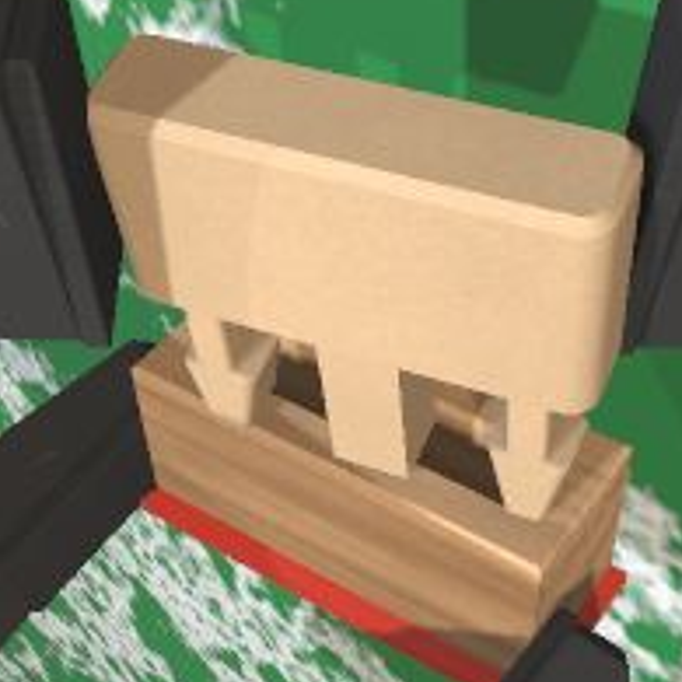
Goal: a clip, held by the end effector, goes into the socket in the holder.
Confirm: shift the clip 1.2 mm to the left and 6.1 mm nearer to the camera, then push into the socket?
Not yet. That move goes the wrong way. Tilt the clip's rear end 3.1 deg to the right and 6.6 deg further from the camera, pivoting on its leading end. Roll it 11.1 deg clockwise, as seen from its rear end. Shift the clip 1.2 mm to the left and 6.1 mm further from the camera. Then push it straight in.
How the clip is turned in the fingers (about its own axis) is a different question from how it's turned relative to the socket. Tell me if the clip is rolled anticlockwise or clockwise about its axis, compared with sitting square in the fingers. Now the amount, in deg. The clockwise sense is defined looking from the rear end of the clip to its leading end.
22.4 deg clockwise
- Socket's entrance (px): (373, 404)
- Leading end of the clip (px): (386, 440)
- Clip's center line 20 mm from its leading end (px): (370, 302)
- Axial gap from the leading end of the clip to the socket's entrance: 1.3 mm
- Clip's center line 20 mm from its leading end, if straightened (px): (382, 282)
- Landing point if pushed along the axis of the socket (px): (386, 449)
